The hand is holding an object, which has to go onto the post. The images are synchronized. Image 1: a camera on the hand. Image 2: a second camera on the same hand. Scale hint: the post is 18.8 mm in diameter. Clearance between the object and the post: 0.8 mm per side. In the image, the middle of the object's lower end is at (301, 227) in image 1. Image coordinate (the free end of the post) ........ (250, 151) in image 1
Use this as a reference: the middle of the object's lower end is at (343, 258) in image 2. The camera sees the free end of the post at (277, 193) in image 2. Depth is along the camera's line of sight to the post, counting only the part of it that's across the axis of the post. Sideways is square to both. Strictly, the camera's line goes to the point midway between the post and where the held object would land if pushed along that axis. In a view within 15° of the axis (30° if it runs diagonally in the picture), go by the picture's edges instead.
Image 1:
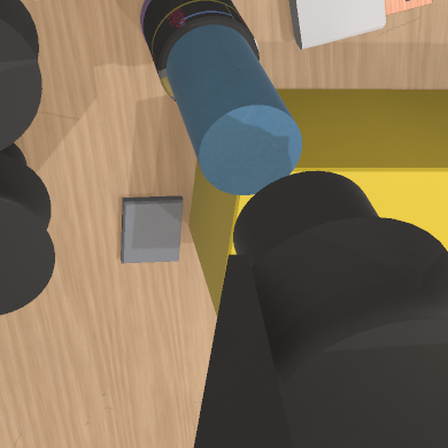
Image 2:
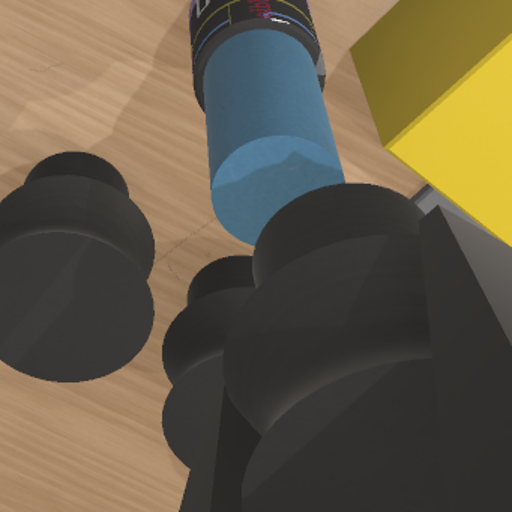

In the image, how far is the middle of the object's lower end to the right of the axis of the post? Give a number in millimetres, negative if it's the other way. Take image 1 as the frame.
2.0
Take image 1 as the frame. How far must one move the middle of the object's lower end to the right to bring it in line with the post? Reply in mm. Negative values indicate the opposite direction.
-2.0
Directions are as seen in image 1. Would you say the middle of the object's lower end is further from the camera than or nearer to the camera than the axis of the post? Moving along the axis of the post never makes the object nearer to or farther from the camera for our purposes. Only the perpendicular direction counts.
Further
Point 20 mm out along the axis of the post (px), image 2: (291, 272)
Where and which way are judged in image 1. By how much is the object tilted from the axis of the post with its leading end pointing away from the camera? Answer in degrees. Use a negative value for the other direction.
-3
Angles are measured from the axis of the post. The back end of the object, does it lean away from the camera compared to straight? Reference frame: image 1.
Yes
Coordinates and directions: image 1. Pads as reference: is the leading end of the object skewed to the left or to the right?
Left
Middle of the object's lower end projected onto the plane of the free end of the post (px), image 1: (273, 172)
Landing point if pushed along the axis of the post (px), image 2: (326, 188)
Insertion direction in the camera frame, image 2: [0.12, -0.50, 0.86]
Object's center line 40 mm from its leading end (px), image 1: (391, 413)
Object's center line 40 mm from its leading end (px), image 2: (415, 488)
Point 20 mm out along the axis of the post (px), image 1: (279, 212)
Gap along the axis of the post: 17.9 mm
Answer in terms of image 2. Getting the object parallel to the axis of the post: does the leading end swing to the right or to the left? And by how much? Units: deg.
Right, 2 deg
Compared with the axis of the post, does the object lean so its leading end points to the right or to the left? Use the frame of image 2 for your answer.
Left
